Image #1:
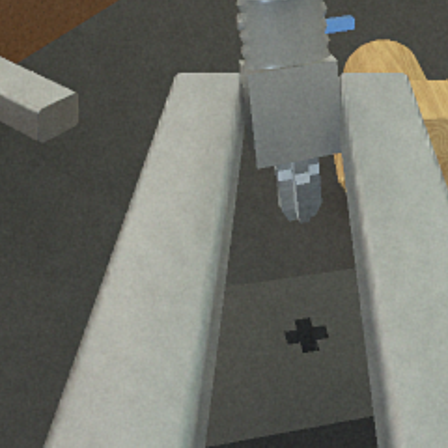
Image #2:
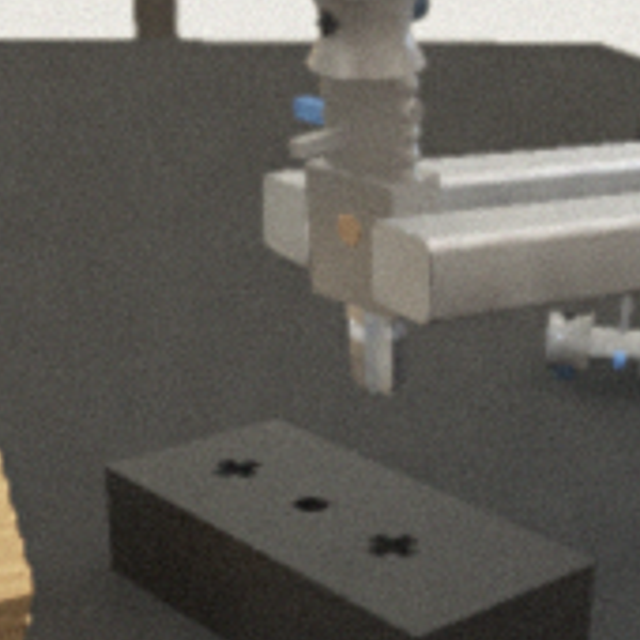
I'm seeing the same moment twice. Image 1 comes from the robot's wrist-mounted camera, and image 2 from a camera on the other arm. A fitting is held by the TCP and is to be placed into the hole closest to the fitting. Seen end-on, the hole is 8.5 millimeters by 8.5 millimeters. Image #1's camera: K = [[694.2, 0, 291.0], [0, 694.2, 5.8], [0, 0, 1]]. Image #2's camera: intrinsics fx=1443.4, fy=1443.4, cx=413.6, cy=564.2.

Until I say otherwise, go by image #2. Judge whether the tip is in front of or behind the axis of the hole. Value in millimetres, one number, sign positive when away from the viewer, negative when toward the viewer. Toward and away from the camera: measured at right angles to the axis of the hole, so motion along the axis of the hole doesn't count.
-2.8
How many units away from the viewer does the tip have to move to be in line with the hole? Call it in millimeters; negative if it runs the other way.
2.8
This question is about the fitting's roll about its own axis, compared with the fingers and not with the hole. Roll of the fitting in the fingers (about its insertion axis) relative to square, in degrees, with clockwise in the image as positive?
-14°
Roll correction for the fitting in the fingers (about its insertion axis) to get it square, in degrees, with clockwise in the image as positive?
14°
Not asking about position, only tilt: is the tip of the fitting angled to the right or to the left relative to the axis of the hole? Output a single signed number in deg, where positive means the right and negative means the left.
3
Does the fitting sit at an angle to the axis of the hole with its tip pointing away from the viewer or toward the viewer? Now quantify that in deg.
Away, 8°
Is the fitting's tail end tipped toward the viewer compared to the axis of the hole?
Yes
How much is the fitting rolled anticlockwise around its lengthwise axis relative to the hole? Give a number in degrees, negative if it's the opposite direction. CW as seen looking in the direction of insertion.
3
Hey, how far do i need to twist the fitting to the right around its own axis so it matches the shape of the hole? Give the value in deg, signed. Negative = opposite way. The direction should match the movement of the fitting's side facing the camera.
-3
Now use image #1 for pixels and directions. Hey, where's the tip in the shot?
(301, 215)
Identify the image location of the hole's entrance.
(306, 334)
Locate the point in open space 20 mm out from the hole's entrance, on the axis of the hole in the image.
(307, 253)
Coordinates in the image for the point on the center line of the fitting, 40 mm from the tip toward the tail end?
(282, 14)
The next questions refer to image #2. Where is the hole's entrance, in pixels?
(392, 545)
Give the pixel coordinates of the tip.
(380, 386)
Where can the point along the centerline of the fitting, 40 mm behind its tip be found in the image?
(367, 98)
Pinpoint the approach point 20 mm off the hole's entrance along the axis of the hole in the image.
(395, 419)
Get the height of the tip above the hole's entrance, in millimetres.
25.9 mm
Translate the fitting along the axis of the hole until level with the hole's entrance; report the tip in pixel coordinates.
(376, 553)
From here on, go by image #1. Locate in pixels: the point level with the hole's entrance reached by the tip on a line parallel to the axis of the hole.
(300, 321)
